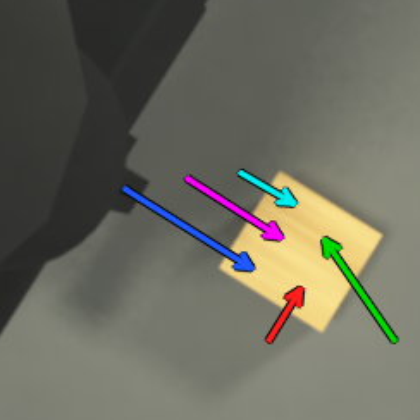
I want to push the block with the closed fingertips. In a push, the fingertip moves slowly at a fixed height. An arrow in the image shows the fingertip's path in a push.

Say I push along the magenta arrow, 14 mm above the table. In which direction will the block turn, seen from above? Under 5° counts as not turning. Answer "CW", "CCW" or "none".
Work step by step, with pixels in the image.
The push goes from (187, 178) to (279, 237).
In the image, it goes mostly right.
The center of mass is at (302, 252).
The push's line passes through the center of mass.
Pushing right, through the center of mass, slides it with almost no turn.
Answer: none
